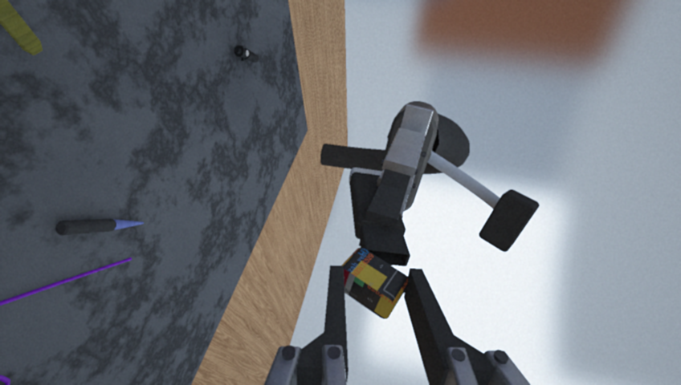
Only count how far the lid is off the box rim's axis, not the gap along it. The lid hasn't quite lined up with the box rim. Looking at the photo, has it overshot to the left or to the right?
It has overshot to the left.

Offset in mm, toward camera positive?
4 mm

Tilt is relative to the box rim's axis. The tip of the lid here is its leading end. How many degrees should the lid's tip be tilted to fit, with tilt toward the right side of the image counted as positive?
-33°

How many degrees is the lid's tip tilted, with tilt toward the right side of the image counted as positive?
33°

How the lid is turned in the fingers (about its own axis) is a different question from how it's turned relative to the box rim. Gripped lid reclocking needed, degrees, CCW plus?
+10°

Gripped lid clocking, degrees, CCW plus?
-10°

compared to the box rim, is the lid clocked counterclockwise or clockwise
clockwise

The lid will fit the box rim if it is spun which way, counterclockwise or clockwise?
counterclockwise

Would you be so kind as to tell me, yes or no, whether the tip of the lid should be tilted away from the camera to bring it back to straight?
No
